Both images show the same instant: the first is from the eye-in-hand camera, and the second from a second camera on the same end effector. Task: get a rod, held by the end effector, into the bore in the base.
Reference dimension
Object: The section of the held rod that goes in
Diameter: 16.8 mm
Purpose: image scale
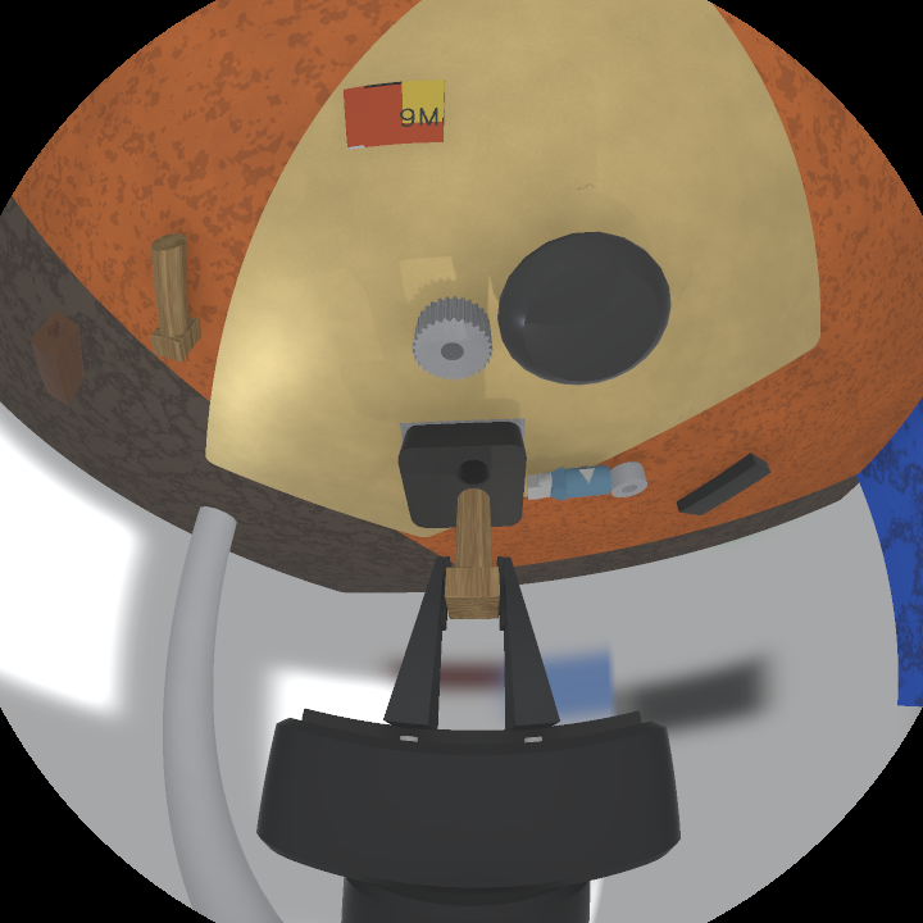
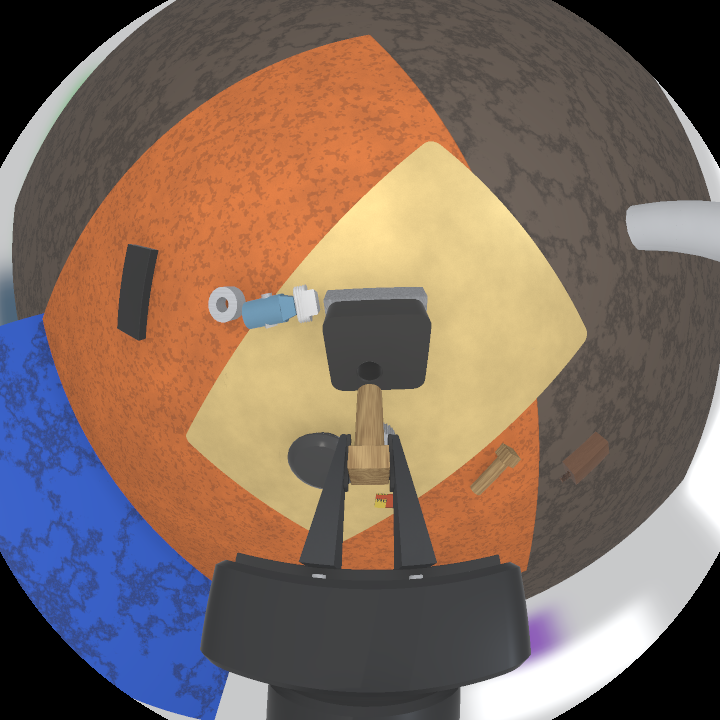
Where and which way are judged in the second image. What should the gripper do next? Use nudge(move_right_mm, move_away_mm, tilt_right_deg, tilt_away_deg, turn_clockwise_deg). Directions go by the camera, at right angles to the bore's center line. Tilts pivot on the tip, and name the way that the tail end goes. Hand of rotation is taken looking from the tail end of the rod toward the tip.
nudge(0.0, 0.0, 0, 0, 0)
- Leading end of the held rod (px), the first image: (473, 500)
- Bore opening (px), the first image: (473, 473)
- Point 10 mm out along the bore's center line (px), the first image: (473, 484)
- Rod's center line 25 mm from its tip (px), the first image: (473, 537)
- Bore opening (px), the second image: (369, 372)
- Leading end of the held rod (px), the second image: (369, 393)
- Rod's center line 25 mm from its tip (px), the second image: (369, 421)
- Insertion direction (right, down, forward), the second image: [0.03, -0.60, 0.80]
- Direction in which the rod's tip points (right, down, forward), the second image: [0.03, -0.60, 0.80]
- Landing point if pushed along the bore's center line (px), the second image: (369, 372)
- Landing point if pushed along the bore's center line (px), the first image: (473, 473)
